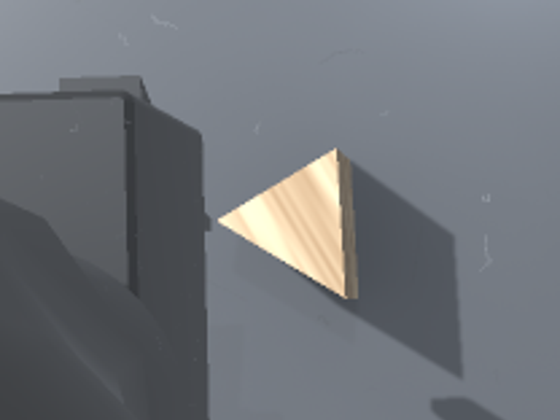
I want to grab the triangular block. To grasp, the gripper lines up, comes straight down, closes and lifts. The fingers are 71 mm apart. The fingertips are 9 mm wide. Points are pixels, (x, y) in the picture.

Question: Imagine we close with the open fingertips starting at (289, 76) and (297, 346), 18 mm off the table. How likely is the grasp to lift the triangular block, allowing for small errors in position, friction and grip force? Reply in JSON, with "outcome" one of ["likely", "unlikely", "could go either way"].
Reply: {"outcome": "could go either way"}
